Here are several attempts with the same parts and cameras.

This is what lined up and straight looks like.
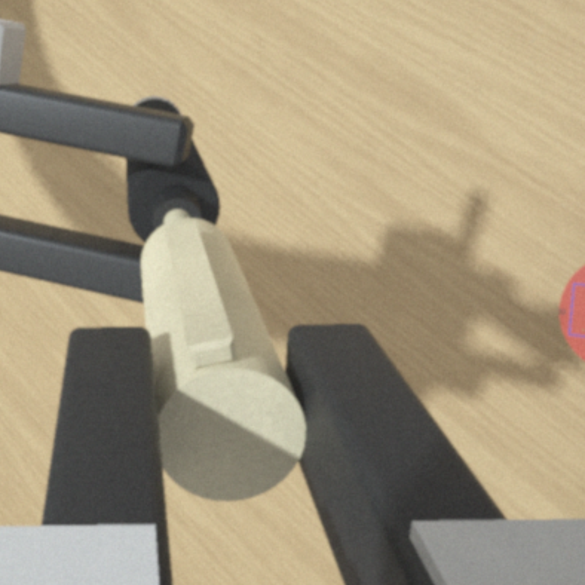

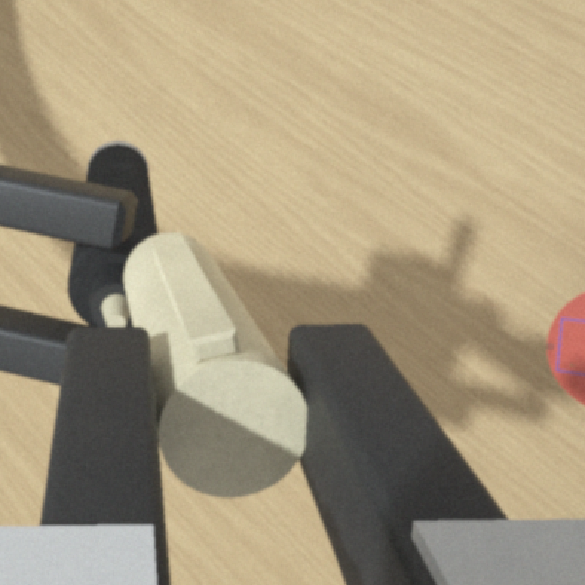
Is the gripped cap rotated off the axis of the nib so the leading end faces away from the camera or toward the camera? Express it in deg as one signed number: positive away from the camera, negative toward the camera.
3
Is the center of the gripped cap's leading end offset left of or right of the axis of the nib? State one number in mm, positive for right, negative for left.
8.9
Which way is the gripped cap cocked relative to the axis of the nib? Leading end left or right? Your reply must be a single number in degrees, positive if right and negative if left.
-4
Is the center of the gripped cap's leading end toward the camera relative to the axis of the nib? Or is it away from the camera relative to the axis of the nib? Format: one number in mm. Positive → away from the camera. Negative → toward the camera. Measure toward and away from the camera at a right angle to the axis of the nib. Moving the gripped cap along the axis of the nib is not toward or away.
-7.9
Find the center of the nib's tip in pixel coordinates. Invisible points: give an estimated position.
[116, 323]
